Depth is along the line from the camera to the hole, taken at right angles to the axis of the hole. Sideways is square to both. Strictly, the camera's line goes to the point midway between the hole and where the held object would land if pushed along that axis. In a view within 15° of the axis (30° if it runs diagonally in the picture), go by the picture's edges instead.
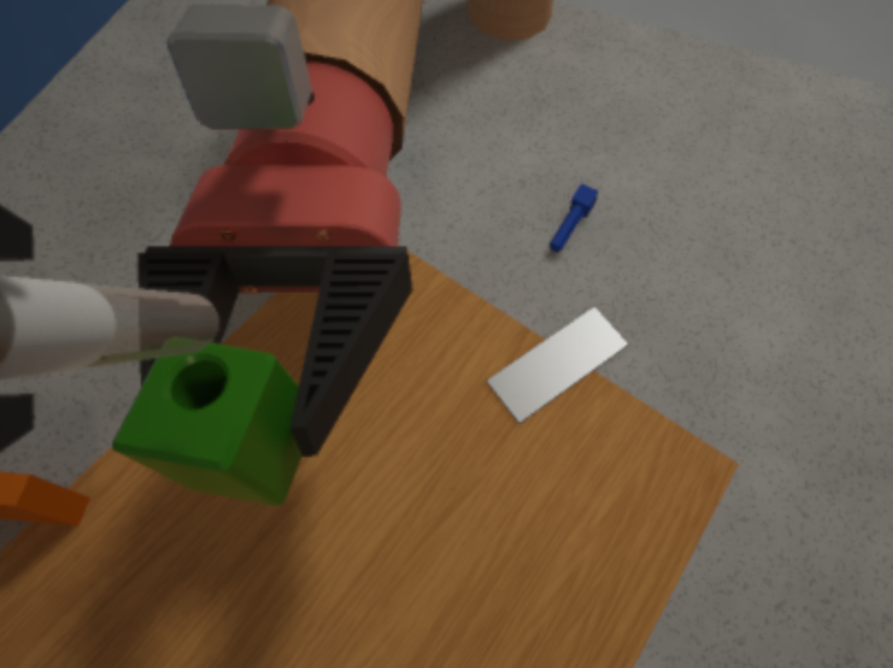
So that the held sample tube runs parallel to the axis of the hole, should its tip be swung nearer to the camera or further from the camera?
Nearer
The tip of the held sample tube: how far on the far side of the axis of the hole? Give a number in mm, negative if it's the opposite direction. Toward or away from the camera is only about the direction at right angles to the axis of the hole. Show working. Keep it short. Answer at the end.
Tip at (188, 323), hole at (196, 382)
Gap along the axis ≈ 34.0 mm
Pushed straight in, it lands at (244, 379)
Its miss has a component of 29.6 px nearer to the camera
Scale that way ≈ 3.13 px/mm
Offset = 29.6 / 3.13 = 9.5 mm
So: -9.5
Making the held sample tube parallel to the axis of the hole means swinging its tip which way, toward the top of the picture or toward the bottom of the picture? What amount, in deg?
Down, 16°
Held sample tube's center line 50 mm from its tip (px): (60, 326)
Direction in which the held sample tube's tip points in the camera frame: [-0.17, 0.02, 0.99]
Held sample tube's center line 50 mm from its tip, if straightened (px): (48, 184)
